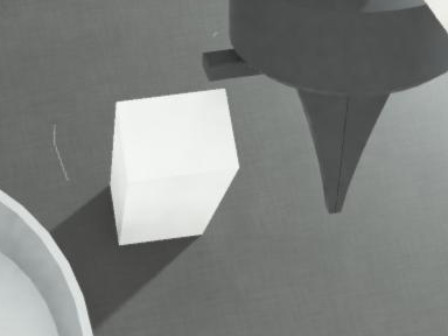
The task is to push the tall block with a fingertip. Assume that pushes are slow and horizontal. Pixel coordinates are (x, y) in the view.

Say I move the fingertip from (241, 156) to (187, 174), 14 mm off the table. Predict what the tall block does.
It slides, and turns counterclockwise by about 10° (seen from above).
